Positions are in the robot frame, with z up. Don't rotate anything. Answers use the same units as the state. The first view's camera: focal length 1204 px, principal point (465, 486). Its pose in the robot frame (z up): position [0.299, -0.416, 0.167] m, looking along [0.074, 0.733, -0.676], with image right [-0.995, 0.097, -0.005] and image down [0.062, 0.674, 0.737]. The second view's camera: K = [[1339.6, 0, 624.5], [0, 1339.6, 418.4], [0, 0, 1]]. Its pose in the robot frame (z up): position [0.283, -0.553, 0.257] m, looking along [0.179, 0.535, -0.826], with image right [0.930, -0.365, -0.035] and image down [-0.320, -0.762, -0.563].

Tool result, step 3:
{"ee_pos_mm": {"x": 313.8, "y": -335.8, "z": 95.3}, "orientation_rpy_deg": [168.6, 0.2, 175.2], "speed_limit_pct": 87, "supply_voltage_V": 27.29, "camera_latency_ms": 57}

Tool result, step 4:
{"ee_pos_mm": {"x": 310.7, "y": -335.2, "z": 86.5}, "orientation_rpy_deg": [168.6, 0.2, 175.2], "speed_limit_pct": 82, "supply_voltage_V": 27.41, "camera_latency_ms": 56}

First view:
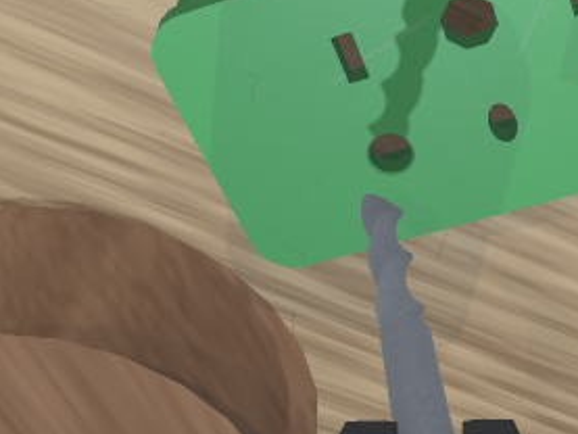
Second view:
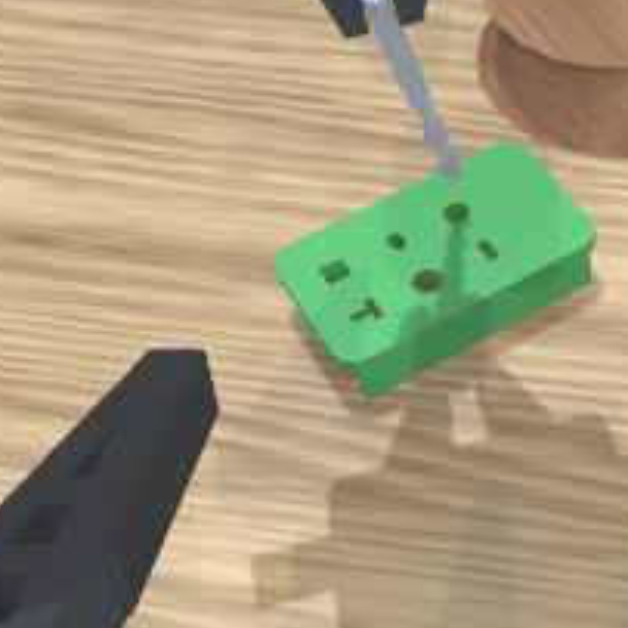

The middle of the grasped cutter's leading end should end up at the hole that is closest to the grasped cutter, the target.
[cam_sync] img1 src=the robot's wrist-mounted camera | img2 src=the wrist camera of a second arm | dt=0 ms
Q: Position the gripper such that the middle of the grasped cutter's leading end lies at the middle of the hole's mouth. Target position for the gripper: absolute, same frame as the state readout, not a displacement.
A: {"x": 310.0, "y": -335.1, "z": 73.8}

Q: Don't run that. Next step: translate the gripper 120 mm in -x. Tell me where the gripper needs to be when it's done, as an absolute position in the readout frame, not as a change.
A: {"x": 190.7, "y": -335.2, "z": 86.5}

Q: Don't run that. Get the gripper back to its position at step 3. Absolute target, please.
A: {"x": 313.8, "y": -335.8, "z": 95.3}

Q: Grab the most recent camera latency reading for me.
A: 56 ms
